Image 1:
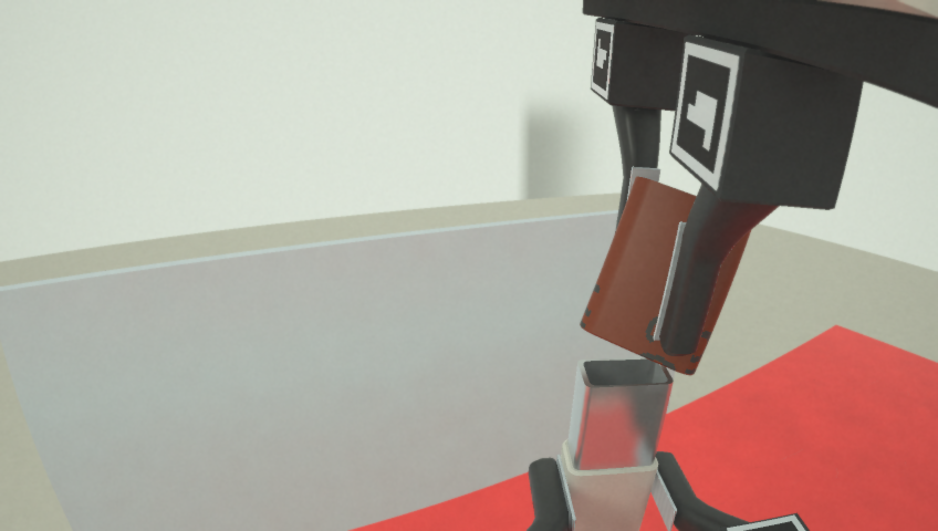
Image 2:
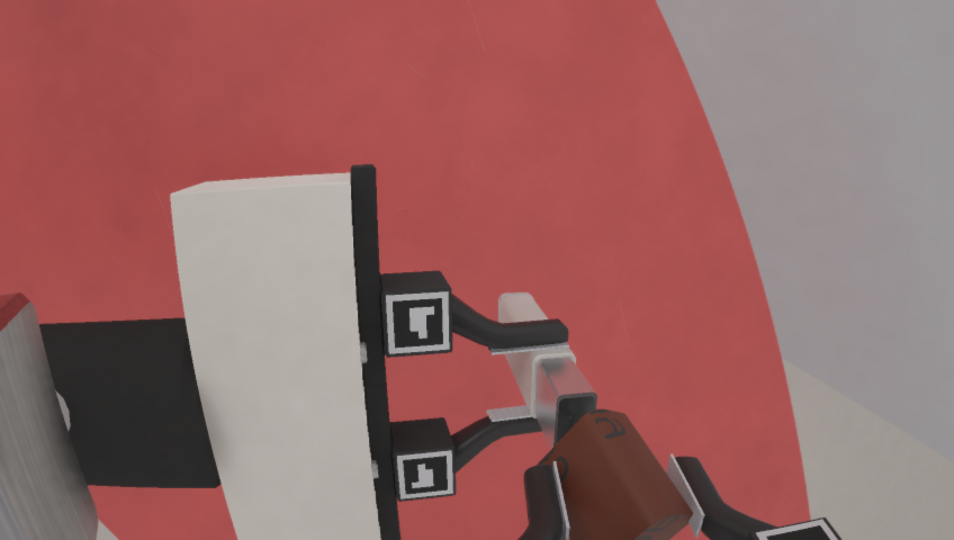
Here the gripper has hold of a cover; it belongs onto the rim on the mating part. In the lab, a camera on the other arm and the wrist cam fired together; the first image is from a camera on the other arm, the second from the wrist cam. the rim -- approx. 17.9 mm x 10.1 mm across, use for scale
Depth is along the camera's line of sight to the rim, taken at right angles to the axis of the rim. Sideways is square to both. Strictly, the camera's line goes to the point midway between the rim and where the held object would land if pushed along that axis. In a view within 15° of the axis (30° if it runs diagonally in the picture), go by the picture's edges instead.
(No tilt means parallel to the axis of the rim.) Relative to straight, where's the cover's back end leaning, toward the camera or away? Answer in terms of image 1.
It's leaning away from the camera.

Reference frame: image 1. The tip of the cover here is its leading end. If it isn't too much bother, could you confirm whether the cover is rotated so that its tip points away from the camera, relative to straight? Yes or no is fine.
No

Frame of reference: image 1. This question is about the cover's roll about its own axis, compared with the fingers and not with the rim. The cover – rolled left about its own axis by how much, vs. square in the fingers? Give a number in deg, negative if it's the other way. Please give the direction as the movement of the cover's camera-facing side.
35

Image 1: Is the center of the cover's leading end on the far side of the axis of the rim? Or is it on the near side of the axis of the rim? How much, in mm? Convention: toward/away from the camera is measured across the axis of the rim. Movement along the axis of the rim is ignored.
far side, 0.7 mm

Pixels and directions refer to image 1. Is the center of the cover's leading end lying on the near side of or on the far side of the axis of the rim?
far side

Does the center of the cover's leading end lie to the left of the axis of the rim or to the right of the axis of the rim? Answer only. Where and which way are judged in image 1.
right

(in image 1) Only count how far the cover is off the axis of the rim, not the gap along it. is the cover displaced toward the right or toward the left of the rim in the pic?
toward the right

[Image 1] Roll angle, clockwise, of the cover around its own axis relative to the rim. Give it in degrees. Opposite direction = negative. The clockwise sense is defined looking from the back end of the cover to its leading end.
31
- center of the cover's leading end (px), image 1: [638, 347]
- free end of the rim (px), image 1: [625, 371]
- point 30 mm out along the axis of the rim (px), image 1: [645, 223]
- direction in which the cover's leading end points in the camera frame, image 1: [-0.34, 0.93, 0.13]
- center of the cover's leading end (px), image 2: [580, 444]
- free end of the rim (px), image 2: [575, 425]
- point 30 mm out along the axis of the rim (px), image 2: [617, 501]
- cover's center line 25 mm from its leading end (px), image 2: [632, 530]
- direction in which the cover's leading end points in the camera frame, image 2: [-0.33, -0.55, 0.77]
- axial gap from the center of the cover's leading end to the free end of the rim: 5.3 mm
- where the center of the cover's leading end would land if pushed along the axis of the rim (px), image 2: [574, 433]
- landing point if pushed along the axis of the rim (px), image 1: [634, 371]

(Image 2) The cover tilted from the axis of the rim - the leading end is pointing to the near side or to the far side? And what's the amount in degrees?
near side, 24°

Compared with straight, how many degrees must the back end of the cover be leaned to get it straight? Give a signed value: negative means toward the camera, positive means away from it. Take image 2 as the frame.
-24°

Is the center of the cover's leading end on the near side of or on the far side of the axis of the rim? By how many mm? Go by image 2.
far side, 1.8 mm
